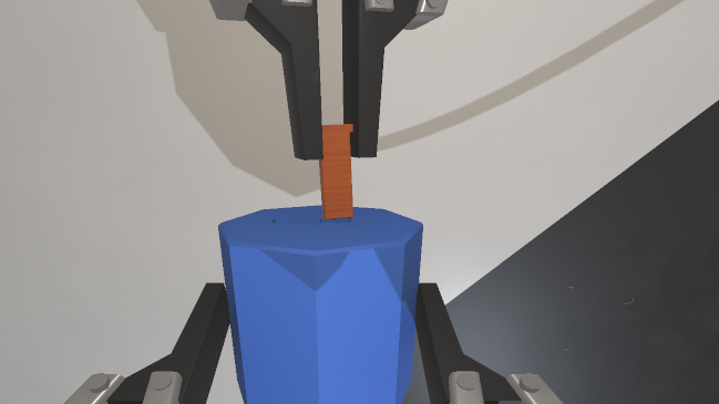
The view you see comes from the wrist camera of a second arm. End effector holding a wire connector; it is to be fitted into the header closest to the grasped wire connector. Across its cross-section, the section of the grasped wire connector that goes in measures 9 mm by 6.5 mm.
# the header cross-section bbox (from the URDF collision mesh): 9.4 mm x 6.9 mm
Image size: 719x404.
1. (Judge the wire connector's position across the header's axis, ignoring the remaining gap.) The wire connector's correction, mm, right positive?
-0.8 mm
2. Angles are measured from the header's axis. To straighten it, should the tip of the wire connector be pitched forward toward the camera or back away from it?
The tip should be pitched back away from the camera.
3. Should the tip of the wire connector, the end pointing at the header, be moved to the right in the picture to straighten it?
No
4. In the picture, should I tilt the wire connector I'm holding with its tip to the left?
Yes
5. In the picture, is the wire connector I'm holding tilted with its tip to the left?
No
